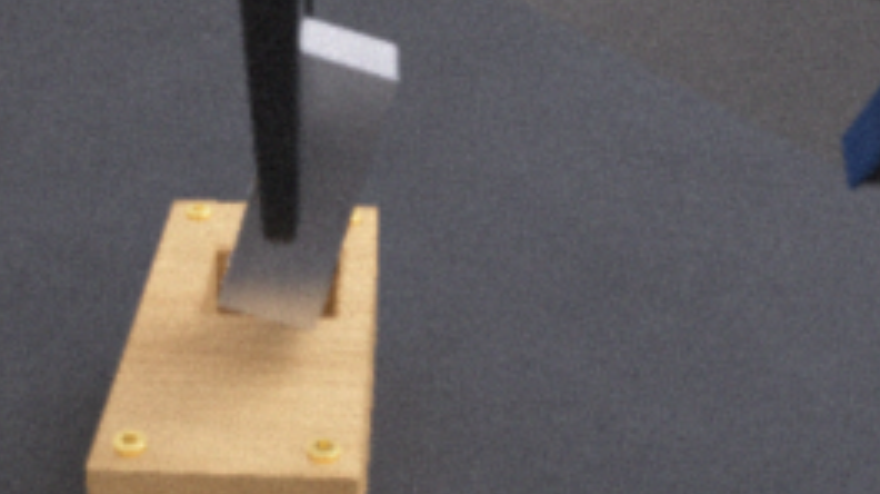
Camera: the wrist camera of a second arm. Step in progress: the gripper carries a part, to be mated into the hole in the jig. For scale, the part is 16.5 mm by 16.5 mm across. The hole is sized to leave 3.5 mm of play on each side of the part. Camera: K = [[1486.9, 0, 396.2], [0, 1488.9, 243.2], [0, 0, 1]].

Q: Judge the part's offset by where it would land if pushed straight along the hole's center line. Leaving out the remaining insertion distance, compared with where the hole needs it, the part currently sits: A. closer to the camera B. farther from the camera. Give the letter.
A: A

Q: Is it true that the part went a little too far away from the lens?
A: No

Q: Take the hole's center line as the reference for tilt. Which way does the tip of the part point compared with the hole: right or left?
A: Left

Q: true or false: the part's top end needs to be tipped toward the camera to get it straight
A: true
